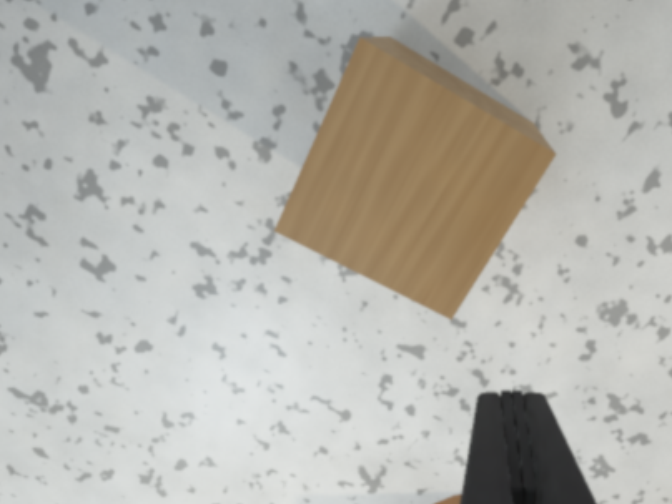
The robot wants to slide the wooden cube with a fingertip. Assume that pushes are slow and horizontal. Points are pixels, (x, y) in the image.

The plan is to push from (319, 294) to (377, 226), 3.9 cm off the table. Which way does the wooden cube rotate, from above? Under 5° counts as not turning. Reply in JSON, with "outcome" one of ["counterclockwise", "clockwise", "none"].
{"outcome": "none"}
